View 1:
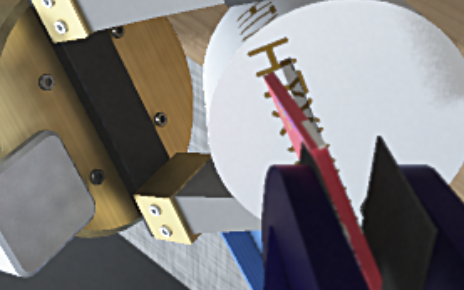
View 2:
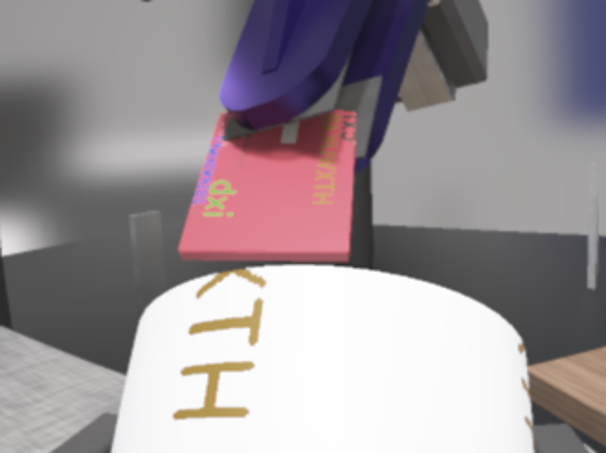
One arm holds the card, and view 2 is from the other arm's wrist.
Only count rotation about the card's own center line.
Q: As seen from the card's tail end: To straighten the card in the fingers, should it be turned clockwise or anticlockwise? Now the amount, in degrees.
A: 25 deg clockwise
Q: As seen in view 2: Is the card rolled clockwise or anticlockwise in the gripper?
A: clockwise
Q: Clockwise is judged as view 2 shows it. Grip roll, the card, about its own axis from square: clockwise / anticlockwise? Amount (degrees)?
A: 25 deg clockwise
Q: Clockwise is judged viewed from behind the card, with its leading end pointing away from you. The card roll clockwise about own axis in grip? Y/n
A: no
